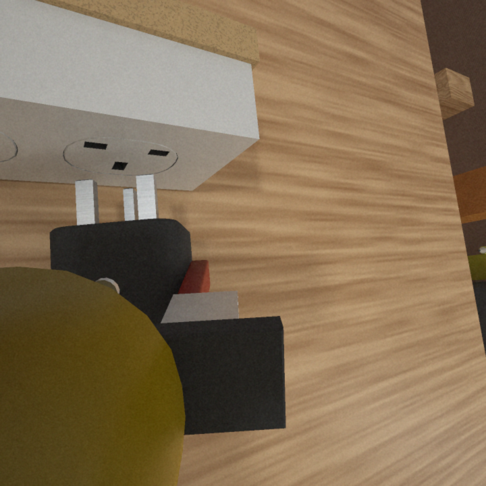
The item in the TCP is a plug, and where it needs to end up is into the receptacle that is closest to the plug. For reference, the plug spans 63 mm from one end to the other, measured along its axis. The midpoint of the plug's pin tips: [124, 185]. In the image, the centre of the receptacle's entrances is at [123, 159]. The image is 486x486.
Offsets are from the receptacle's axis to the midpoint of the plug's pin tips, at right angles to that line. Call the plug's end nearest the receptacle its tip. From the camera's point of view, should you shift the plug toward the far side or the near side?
The near side

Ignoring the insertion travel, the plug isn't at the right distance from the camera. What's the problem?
It's too far from the camera.

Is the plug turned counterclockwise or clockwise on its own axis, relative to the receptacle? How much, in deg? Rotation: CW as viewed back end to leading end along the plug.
counterclockwise, 29.8°

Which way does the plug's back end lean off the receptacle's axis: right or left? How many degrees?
left, 0.2°

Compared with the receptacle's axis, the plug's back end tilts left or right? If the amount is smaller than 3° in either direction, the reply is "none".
none
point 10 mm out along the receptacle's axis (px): [124, 184]
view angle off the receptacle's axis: 68.2°
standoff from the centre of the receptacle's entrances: 9 mm
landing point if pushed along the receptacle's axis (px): [123, 164]
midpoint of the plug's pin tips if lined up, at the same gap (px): [124, 180]
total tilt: 1.0°
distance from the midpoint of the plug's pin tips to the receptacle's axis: 5 mm
